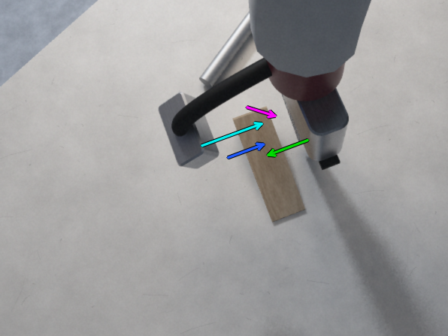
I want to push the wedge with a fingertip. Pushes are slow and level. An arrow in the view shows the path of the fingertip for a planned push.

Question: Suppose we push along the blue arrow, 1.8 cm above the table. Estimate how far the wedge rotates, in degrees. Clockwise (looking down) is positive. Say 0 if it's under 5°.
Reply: 12
